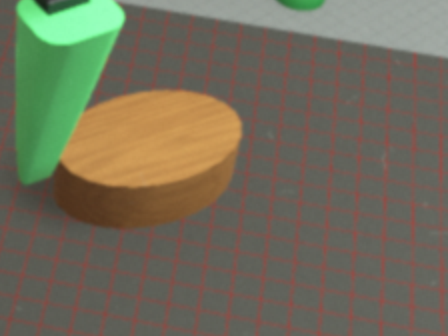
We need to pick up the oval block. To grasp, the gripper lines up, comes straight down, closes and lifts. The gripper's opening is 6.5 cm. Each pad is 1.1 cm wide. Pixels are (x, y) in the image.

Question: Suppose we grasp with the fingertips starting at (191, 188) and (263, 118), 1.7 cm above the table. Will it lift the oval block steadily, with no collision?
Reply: No
